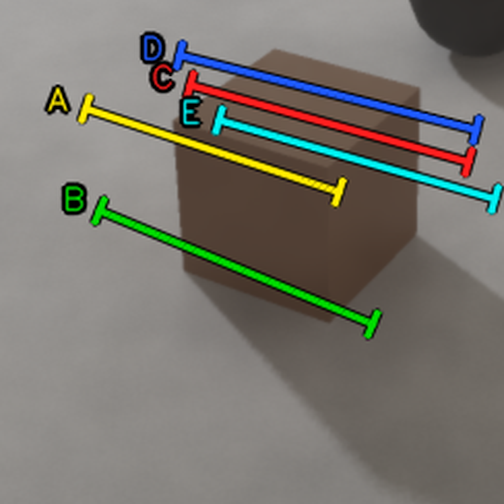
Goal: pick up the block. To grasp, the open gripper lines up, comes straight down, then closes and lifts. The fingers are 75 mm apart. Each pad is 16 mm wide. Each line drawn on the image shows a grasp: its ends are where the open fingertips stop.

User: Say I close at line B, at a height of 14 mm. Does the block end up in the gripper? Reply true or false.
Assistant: false
